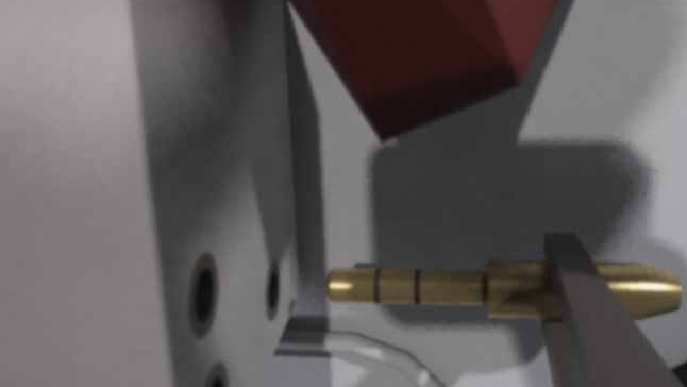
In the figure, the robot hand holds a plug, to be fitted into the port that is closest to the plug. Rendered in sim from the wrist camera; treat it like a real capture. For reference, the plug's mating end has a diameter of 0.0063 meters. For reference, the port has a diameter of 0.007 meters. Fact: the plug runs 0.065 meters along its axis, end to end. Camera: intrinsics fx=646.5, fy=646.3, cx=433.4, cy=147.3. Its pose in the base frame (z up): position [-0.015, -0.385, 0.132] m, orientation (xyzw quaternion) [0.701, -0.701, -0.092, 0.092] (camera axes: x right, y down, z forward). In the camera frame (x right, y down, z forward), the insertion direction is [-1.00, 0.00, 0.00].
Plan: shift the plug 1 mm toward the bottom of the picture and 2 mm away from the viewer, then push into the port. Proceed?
No. That move goes the wrong way. Swing the plug's tail end 2° away from the viewer, pivoting on its tip. Shift the plug 1 mm toward the bottom of the picture and 2 mm toward the viewer. Then push it straight in.

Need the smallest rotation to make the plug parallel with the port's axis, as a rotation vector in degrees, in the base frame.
[2, 0, 0]

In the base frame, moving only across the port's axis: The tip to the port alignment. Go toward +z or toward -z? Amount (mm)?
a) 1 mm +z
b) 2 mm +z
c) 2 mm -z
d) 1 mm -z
b

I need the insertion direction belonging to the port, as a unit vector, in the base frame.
[0.00, 1.00, 0.00]

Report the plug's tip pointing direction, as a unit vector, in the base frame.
[0.00, 1.00, -0.04]

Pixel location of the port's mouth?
(273, 290)

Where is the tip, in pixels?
(328, 284)

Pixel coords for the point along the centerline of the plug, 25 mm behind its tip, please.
(460, 287)

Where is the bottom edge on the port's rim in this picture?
(272, 310)

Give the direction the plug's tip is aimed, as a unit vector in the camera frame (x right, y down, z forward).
[-1.00, -0.01, 0.04]

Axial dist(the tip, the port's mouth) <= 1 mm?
no

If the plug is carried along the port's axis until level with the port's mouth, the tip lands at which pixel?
(276, 284)

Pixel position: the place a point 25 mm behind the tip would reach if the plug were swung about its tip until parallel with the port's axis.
(460, 284)

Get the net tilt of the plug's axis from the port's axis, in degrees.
2°
